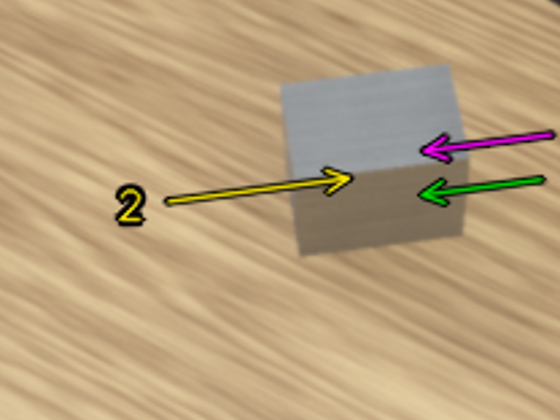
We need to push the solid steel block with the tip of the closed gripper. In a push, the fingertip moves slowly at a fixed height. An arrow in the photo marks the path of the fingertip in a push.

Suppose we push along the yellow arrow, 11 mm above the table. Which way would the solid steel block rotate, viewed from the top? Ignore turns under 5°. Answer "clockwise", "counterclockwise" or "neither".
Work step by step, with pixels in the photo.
The push goes from (168, 201) to (348, 178).
In the photo, it goes mostly right.
The center of mass is at (373, 161). Projected to the push's height, it's at (373, 175).
The push's line passes through the center of mass.
Pushing right, through the center of mass, slides it with almost no turn.
Answer: neither
